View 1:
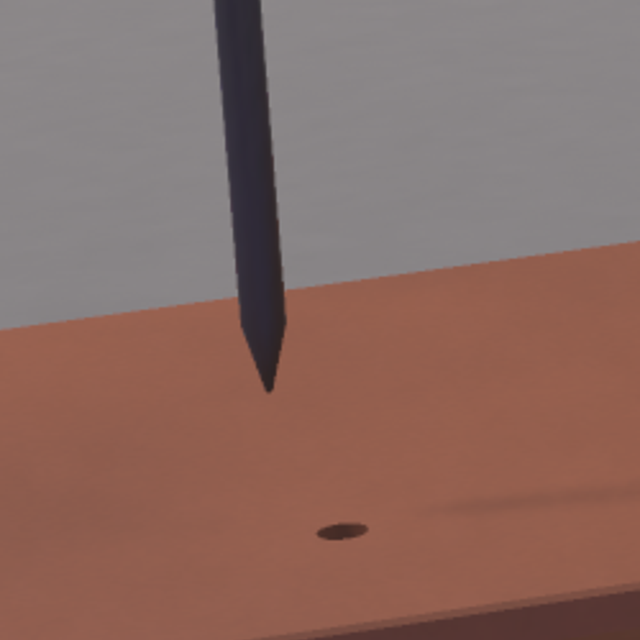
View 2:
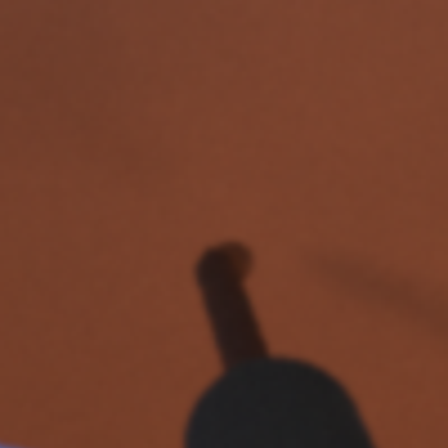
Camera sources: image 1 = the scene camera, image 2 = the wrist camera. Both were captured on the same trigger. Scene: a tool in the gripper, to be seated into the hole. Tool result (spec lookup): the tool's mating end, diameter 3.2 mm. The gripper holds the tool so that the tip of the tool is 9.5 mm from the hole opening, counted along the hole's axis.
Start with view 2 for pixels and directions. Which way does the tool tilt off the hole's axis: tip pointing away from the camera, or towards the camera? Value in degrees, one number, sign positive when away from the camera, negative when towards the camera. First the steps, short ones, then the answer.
If it were straight, the tool would be seen about 21° from end-on
It's seen about 20° from end-on
Its rear end leans 21 - 20 = 1° towards the camera, so its tip points away from the camera
So: 1
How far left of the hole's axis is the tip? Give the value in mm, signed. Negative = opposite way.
1.5
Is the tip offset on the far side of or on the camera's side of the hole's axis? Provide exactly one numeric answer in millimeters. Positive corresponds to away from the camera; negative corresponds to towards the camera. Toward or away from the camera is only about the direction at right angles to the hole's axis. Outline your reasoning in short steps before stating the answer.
View 2: tip at (209, 249), hole at (231, 262)
View 1: tip at (269, 391), hole at (342, 531)
Let g be the gap along the axis, d the offset away from view 2's camera, and s the offset to the right in view 2
s ≈ -1.5 mm
In view 2 it looks -1.2 mm out along the axis: 0.37 g + 0.93 d + 0.01 s = -1.2
In view 1 it looks 10.1 mm out along the axis: 0.95 g - 0.25 d + 0.16 s = 10.1
Solving: g = 9.5 mm, d = -5.1 mm
So: -5.1
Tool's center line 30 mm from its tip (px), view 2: (264, 415)
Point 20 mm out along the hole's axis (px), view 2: (252, 369)
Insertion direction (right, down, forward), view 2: [0.00, -0.12, 0.99]
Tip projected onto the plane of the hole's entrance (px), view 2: (201, 206)
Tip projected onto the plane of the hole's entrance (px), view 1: (283, 522)
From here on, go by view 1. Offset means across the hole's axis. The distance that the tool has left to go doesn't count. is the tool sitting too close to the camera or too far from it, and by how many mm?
too far from the camera, 3.5 mm
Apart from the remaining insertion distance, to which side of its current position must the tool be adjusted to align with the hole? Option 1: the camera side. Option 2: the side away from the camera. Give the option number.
1
